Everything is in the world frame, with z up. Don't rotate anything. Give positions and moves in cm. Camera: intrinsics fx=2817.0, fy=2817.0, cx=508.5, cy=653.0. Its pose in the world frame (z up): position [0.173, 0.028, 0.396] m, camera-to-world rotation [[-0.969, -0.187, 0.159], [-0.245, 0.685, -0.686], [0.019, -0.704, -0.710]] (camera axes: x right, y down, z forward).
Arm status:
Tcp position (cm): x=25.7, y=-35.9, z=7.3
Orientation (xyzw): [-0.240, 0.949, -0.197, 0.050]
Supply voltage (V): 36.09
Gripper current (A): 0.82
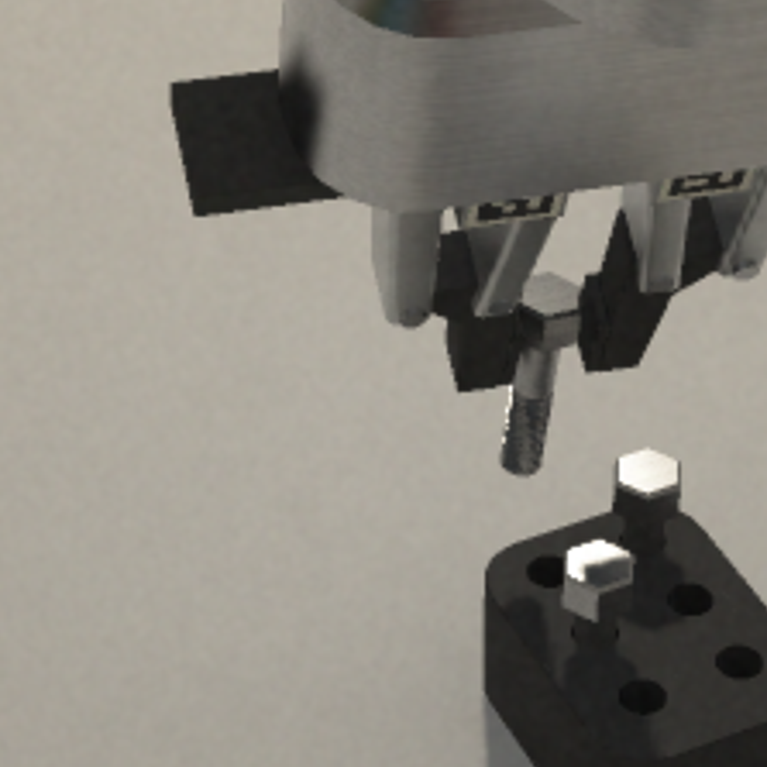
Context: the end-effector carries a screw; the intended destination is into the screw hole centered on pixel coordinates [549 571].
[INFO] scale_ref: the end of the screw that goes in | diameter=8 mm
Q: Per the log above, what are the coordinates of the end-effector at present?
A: x=25.7, y=-35.9, z=7.3
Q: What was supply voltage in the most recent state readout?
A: 36.09 V
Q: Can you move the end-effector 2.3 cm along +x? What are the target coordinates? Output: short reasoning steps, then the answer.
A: Now at x=25.7, y=-35.9, z=7.3
Move by x=2.3, y=0.0, z=0.0
x: 25.7 + 2.3 = 28.0
y: -35.9 + 0.0 = -35.9
z: 7.3 + 0.0 = 7.3
So: x=28.0, y=-35.9, z=7.3
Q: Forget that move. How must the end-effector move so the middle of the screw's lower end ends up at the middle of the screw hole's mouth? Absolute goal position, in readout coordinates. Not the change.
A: x=24.9, y=-35.1, z=5.4
